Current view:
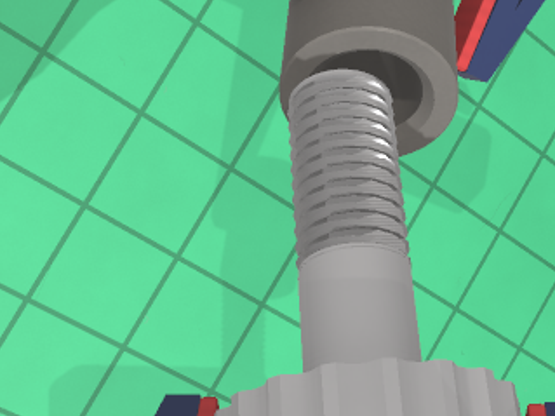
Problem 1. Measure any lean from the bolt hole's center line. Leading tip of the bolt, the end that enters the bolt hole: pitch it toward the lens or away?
Away
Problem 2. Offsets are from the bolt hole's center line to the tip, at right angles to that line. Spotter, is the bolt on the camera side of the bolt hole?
Yes
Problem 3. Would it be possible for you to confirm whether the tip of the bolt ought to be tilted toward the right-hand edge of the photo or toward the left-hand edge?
It ought to be tilted toward the right-hand edge.
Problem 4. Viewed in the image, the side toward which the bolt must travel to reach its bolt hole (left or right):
Right
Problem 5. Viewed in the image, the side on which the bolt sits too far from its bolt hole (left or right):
Left
